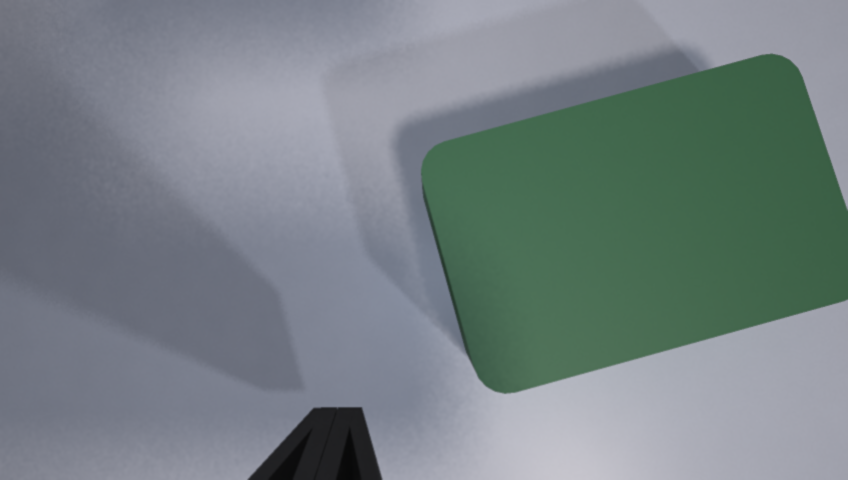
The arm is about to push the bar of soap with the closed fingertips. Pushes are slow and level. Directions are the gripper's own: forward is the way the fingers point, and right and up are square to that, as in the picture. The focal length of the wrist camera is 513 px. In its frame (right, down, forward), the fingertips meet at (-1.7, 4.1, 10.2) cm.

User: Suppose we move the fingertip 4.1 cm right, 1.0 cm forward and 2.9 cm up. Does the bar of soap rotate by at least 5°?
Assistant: No.
